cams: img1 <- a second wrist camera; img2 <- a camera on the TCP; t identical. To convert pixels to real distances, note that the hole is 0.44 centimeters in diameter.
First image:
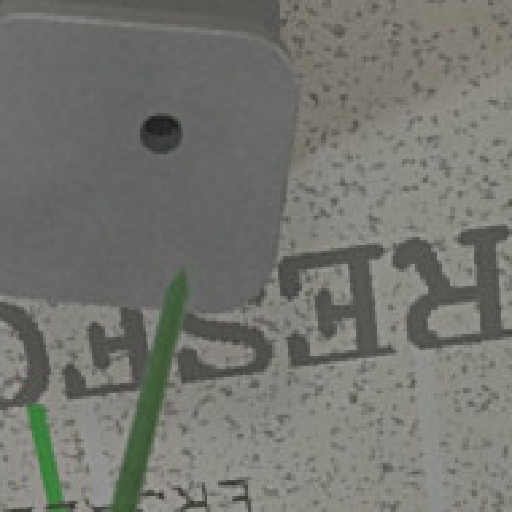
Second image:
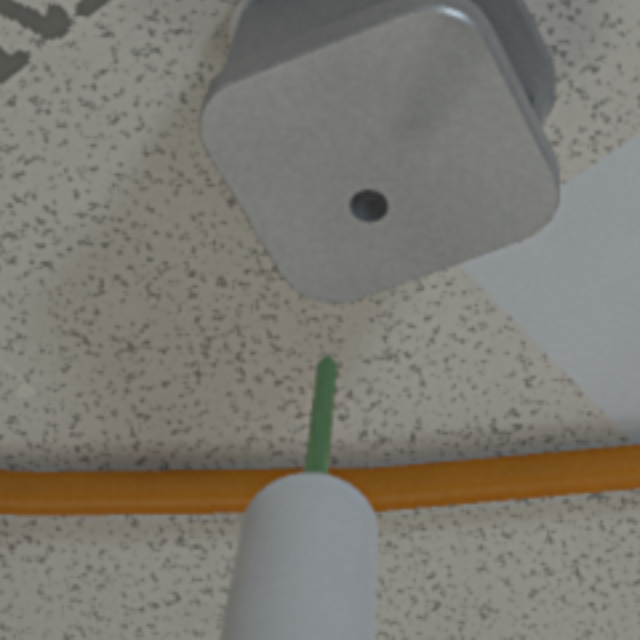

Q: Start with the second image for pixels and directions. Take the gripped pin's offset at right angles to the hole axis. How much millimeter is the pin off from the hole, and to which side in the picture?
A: 2.0 mm to the left

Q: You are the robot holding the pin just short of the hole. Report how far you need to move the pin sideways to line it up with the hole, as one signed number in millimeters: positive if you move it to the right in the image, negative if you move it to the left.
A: +2.0 mm

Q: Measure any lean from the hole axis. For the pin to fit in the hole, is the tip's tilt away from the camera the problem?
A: Yes

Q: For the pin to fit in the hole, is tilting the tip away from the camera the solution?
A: No
